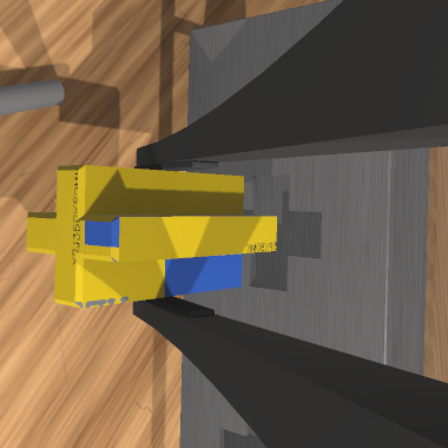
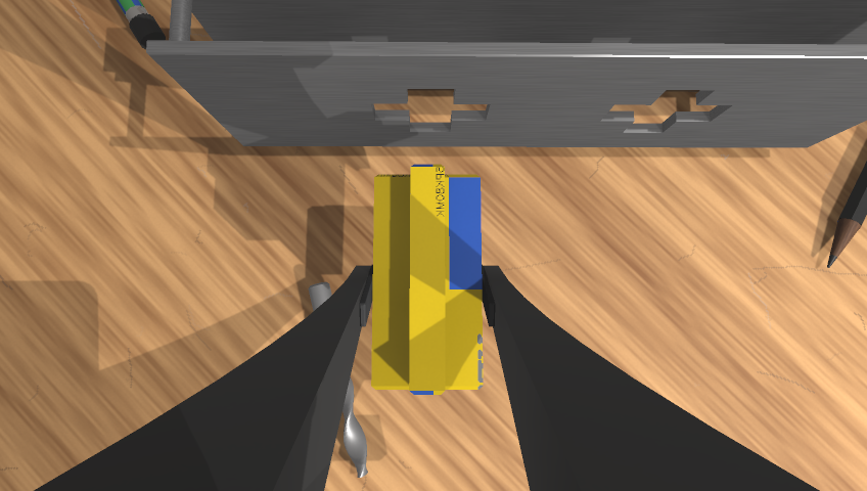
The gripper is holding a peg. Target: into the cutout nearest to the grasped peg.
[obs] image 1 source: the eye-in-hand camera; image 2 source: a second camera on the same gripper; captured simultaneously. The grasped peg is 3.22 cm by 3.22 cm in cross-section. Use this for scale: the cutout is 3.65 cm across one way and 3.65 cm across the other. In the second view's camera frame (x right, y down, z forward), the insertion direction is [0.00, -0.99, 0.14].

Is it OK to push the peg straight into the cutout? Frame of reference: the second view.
Yes. It's lined up and straight, so push it straight in.
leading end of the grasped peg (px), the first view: [231, 230]
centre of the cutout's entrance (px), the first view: [268, 232]
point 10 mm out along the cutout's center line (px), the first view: [251, 232]
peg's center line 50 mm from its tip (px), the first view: [110, 234]
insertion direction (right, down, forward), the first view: [0.71, 0.02, 0.70]
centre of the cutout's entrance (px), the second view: [430, 112]
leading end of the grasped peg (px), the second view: [427, 177]
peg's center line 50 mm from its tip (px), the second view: [427, 340]
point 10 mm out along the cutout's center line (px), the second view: [430, 143]
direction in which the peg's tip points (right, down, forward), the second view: [0.00, -0.99, 0.14]
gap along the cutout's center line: 21 mm
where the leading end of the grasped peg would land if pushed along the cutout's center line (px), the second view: [427, 111]
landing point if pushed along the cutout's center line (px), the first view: [271, 229]
